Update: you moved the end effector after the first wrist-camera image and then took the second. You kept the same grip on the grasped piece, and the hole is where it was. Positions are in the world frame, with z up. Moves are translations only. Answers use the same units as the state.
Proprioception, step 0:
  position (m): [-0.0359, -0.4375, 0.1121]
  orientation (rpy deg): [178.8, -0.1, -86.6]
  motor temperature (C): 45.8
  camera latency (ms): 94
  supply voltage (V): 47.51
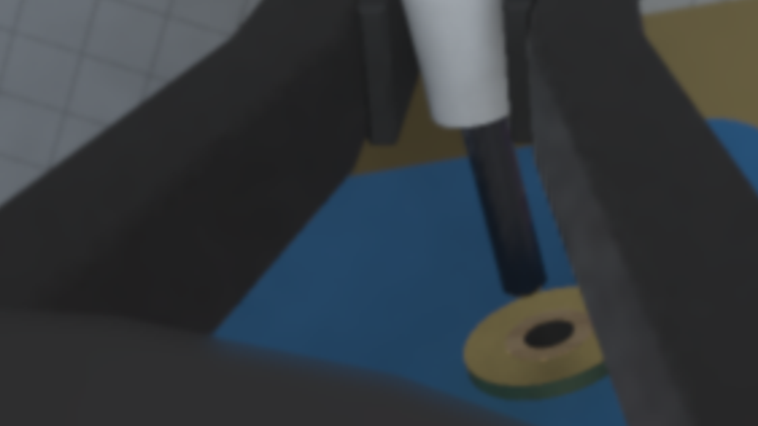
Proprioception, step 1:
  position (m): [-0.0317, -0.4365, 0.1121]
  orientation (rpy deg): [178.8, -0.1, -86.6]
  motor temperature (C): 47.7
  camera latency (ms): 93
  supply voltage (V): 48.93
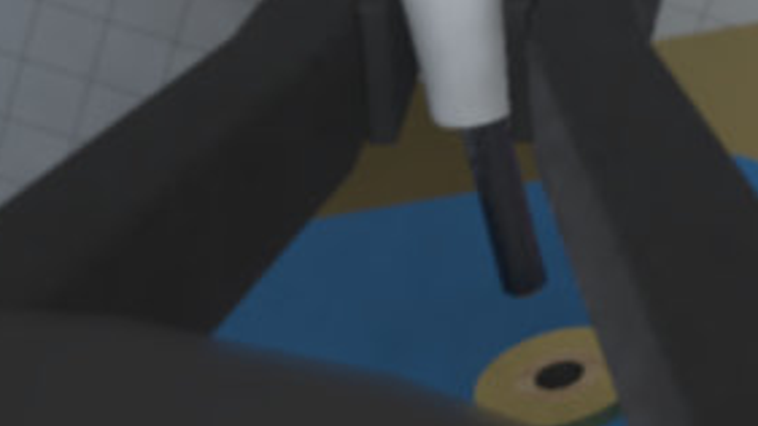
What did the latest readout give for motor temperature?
47.7 C
